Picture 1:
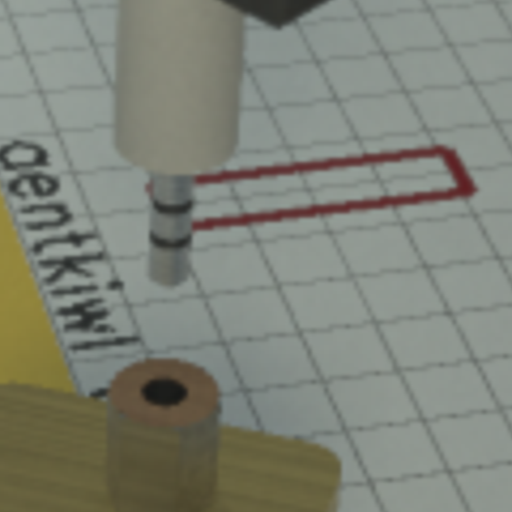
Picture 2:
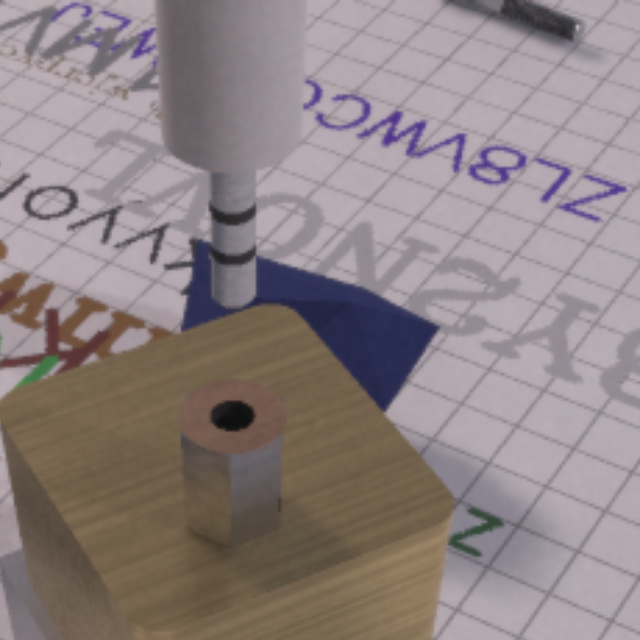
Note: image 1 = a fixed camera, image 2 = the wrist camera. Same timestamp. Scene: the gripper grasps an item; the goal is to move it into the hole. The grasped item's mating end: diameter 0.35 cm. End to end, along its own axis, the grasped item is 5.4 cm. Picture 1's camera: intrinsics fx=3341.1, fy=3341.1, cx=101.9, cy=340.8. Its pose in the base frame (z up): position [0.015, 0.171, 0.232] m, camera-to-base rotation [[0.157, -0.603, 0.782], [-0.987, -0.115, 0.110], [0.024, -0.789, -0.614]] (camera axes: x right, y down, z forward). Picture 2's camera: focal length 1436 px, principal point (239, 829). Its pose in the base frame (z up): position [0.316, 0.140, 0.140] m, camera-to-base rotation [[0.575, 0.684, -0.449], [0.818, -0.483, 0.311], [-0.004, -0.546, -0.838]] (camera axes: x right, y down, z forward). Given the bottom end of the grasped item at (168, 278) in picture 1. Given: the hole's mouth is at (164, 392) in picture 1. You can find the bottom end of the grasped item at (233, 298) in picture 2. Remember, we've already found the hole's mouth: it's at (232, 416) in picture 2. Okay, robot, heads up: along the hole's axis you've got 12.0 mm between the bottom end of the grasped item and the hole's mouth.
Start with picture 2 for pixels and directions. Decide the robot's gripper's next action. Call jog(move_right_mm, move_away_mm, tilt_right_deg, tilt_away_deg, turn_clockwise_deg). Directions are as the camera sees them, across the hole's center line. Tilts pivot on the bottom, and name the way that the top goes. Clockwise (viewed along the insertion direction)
jog(-0.2, 0.0, 0, 0, 0)
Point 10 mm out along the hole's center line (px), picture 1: (168, 298)
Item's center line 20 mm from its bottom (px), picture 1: (178, 76)
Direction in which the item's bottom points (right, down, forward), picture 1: [-0.03, 0.79, 0.61]
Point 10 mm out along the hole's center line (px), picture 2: (231, 318)
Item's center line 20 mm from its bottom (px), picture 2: (231, 47)
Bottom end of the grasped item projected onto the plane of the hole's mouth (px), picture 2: (234, 416)
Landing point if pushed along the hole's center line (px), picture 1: (163, 391)
